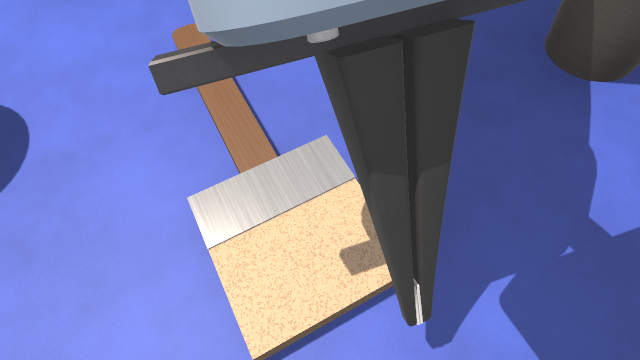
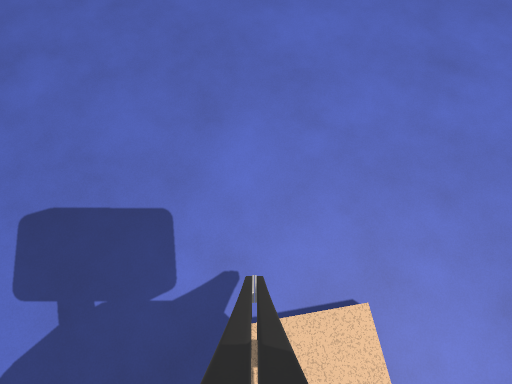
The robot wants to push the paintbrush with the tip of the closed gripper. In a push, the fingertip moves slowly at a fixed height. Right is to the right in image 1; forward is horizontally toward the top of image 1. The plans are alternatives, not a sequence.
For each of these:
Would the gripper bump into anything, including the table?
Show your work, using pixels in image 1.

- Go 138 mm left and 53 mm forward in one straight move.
Path of the gripper's tip: [417, 319] to [41, 177]
Height above the table: 31 mm to 31 mm
Nothing is in the way.
Answer: No

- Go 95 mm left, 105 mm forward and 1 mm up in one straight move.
Path of the gripper's tip: [417, 319] to [175, 76]
Height above the table: 31 mm to 32 mm
Nothing is in the way.
Answer: No
